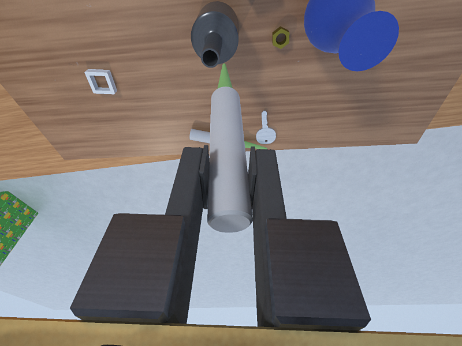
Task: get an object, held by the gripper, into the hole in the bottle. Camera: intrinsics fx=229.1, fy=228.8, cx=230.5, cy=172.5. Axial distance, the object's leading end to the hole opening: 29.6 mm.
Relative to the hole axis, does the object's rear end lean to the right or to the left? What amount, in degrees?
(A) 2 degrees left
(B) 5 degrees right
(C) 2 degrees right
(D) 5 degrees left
B
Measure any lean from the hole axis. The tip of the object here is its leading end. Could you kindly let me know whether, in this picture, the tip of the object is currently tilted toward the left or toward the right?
The tip is tilted toward the left.
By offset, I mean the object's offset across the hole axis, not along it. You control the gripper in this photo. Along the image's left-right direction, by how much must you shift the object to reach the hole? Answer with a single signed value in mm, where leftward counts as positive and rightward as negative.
+10.3 mm
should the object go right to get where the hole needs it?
no
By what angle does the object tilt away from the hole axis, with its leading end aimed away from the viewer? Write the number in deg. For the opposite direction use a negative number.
-3
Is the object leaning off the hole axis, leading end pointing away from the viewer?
no
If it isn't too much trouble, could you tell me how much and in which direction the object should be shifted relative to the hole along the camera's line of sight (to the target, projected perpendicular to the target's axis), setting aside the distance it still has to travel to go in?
9.3 mm away from the camera
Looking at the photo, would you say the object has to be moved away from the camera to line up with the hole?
Yes
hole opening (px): (210, 58)
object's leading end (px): (224, 65)
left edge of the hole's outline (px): (202, 56)
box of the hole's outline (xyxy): [202, 50, 217, 66]
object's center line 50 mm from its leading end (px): (225, 112)
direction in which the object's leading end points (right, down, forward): [-0.04, -0.77, 0.63]
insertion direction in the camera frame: [0.03, -0.72, 0.69]
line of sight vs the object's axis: 26 degrees
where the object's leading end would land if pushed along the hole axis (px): (226, 48)
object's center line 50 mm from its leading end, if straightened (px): (219, 105)
